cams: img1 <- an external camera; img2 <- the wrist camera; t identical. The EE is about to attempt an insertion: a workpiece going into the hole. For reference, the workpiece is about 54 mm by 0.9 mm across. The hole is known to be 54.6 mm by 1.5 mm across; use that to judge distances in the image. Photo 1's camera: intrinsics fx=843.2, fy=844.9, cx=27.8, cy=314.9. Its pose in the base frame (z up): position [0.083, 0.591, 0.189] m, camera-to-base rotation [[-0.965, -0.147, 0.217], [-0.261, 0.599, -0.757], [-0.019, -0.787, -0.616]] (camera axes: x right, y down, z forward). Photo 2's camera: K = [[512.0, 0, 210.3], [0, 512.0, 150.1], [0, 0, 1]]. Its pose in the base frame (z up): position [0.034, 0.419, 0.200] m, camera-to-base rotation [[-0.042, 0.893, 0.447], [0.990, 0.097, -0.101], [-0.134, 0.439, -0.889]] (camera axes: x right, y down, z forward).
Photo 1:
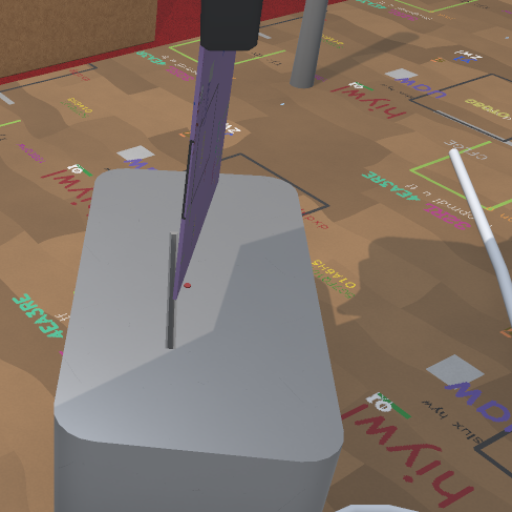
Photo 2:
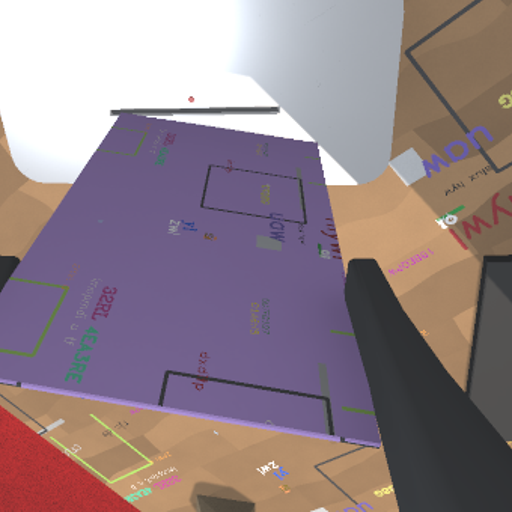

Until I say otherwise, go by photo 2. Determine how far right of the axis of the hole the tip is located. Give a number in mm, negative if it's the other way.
9.0

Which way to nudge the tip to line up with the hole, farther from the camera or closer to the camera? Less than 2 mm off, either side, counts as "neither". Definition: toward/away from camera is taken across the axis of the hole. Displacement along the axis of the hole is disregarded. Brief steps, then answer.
Photo 2: tip at [218, 128], hole at [192, 111]
Photo 1: tip at [197, 235], hole at [172, 284]
Let g be the gap along the axis, d the offset away from photo 2's camera, and s the offset to the right in photo 2
s ≈ 9.0 mm
In photo 2 it looks 1.3 mm out along the axis: 0.41 g + 0.91 d - 0.06 s = 1.3
In photo 1 it looks 12.9 mm out along the axis: 0.81 g + 0.21 d - 0.54 s = 12.9
Solving: g = 24.2 mm, d = -8.9 mm
Answer: farther

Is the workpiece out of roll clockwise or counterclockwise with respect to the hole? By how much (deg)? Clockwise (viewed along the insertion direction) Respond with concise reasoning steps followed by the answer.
Across its tip, its midline runs from [126, 114] to [311, 142]
Matched to the hole, that would run from [127, 130] to [314, 126]
So it's rolled about 11° clockwise
Answer: clockwise, 11 deg

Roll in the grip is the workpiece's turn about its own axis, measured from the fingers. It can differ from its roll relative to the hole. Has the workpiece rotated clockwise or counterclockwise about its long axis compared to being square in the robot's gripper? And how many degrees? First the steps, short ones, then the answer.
Across its tip, its midline runs from [126, 114] to [311, 142]
Square in the fingers, that would run from [126, 126] to [313, 130]
So it's rolled about 8° clockwise
Answer: clockwise, 8 deg

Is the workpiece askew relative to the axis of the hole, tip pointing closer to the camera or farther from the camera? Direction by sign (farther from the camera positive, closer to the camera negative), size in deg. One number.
1

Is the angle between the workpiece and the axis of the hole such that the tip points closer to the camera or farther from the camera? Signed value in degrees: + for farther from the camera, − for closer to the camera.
1

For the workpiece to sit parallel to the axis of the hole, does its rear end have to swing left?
yes

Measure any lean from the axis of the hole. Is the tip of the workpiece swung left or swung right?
It's swung left.
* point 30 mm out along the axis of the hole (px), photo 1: [182, 190]
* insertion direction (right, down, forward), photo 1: [0.02, 0.79, 0.62]
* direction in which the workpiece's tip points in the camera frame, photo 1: [0.03, 0.76, 0.64]
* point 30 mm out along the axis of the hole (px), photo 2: [174, 152]
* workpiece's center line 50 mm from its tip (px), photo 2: [196, 236]
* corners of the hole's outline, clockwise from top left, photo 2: [113, 110], [275, 107], [275, 112], [113, 114]
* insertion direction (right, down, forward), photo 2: [0.13, -0.44, 0.89]
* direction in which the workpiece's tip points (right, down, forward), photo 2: [0.10, -0.44, 0.89]
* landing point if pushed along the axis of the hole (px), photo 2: [227, 97]
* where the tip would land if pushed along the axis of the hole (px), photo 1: [188, 311]
